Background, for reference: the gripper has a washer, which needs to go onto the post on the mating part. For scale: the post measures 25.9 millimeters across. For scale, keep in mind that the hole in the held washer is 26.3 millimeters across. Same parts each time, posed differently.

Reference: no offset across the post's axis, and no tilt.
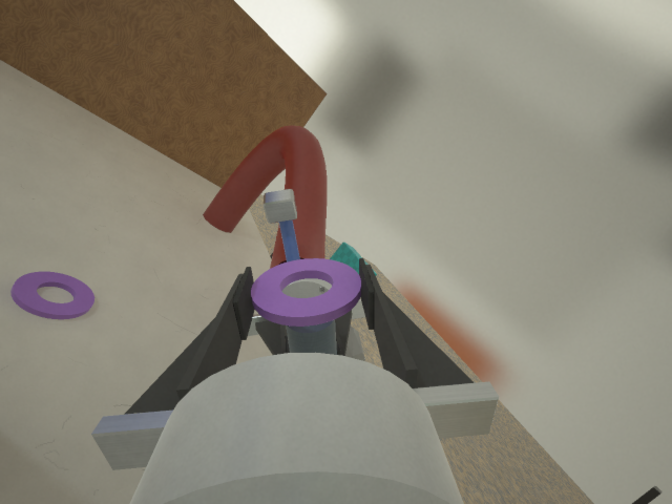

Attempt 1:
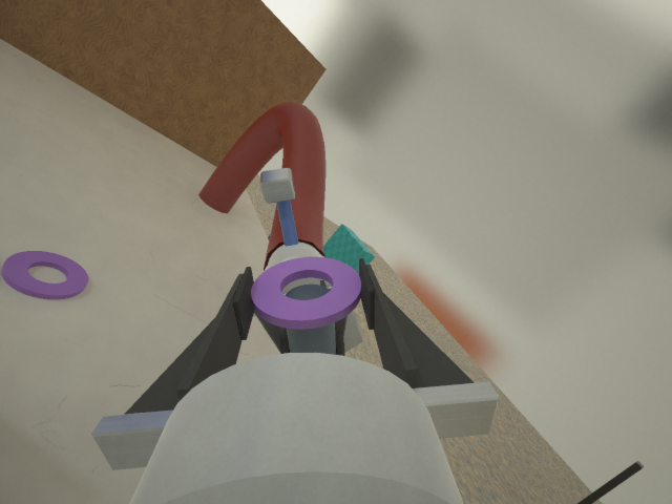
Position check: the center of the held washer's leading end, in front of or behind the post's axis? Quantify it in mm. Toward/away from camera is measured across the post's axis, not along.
0.2 mm in front

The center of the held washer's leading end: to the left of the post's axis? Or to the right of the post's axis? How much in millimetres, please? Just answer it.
0.0 mm
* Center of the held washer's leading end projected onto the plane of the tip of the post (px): (308,298)

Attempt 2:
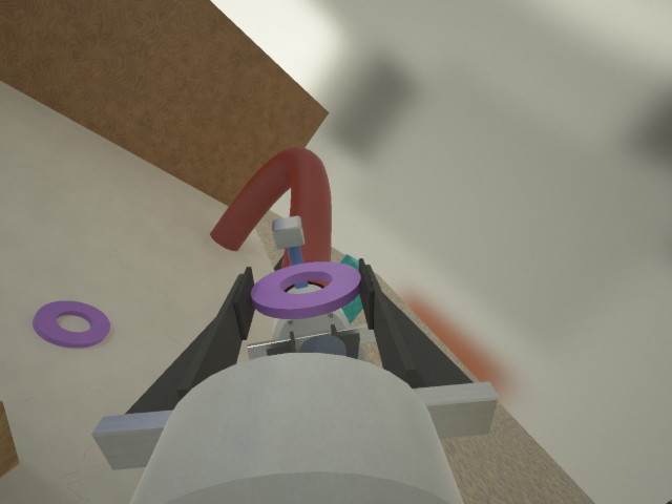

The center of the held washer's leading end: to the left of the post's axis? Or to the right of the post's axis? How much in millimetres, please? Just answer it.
4.2 mm left
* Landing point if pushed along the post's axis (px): (314,350)
